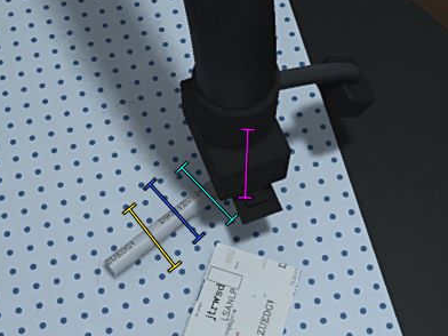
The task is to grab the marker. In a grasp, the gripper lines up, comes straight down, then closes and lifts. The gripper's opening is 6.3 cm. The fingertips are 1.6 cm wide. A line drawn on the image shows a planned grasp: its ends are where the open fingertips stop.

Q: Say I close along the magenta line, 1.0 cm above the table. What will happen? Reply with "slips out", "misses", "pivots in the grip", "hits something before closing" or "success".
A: slips out
